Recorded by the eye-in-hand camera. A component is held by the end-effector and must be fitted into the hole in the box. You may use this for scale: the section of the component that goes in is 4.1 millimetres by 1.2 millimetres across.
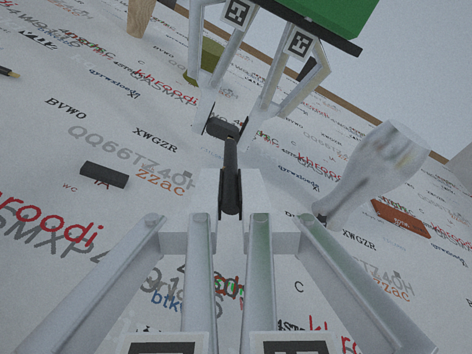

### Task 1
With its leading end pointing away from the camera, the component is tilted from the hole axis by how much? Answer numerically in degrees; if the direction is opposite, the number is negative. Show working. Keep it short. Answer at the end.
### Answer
If it were straight, the component would be seen about 21° from end-on
It's seen about 21° from end-on
Its rear end leans 21 - 21 = 0°
Final answer: 0

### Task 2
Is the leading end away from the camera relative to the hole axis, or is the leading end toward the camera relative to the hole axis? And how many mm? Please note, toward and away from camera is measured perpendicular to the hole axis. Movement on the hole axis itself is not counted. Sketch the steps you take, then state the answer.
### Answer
Leading end at (230, 139), hole at (230, 136)
Gap along the axis ≈ 43.9 mm
Pushed straight in, it lands at (230, 117)
Its miss has a component of 19.5 px toward the camera
Scale that way ≈ 1.31 px/mm
Offset = 19.5 / 1.31 = 14.9 mm
Final answer: 14.9 mm toward
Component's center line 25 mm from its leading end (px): (230, 156)
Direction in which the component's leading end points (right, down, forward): [-0.02, -0.48, 0.88]
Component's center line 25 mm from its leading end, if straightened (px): (230, 156)
